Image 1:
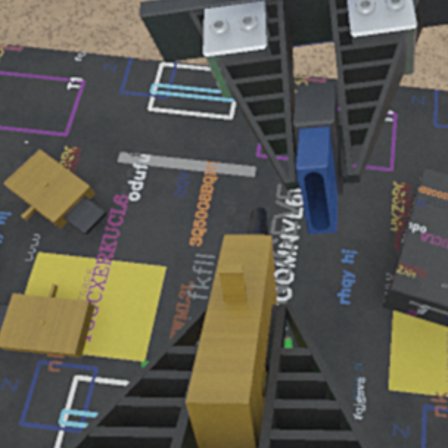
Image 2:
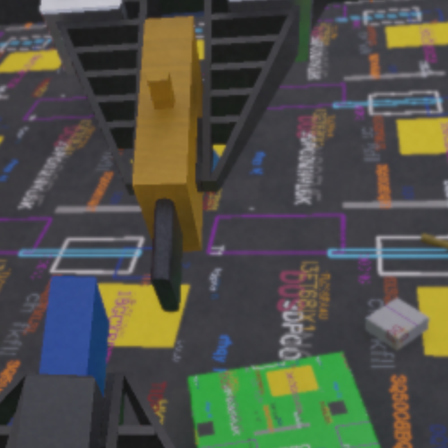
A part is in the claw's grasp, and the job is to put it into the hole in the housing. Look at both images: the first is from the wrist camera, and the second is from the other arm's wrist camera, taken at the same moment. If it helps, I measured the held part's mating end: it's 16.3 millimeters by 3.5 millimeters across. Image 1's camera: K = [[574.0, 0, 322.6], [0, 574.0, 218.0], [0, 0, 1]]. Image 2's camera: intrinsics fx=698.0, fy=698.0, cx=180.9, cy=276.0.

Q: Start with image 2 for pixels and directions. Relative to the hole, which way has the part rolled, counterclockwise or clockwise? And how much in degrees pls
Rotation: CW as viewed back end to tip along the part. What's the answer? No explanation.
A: clockwise, 6°

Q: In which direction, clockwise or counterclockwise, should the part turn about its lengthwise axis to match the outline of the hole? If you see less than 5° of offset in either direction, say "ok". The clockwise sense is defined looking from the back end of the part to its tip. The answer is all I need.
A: counterclockwise

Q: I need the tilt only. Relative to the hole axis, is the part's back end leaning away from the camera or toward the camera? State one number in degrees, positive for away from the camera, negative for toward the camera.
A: 0

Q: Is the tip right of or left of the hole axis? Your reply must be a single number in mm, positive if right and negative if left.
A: 14.2

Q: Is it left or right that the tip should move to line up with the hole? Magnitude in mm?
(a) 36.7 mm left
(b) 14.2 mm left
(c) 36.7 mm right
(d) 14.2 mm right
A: b

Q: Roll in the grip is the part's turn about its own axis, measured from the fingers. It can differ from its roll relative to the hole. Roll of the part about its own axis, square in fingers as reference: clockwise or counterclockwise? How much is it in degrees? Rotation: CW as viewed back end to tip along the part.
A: 0°

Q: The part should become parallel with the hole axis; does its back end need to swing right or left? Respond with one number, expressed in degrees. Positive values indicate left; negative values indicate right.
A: 0

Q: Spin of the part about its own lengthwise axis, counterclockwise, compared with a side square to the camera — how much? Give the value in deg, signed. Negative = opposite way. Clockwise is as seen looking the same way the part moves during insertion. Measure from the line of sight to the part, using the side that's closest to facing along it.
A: -9

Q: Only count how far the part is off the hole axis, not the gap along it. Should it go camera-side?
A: Yes.

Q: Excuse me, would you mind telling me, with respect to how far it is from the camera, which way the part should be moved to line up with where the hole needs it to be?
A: Nearer the camera
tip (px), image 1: (261, 232)
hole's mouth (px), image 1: (317, 202)
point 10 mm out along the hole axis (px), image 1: (316, 231)
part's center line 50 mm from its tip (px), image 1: (229, 431)
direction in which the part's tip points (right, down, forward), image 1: [0.02, -0.64, 0.77]
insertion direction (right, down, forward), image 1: [0.02, -0.64, 0.77]
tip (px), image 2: (165, 296)
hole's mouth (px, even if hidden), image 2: (83, 299)
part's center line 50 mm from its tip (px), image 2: (177, 74)
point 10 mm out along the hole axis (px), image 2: (88, 247)
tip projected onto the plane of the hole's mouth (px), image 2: (165, 313)
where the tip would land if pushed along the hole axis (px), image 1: (262, 223)
